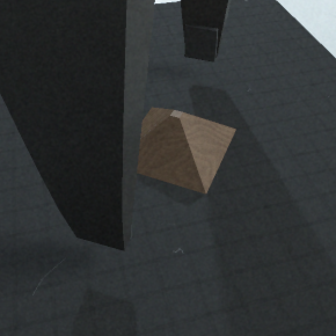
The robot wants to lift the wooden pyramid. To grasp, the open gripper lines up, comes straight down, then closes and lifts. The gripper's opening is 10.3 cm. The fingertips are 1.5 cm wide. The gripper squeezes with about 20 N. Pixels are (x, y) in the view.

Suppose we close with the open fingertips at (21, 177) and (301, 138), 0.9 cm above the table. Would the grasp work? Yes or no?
No
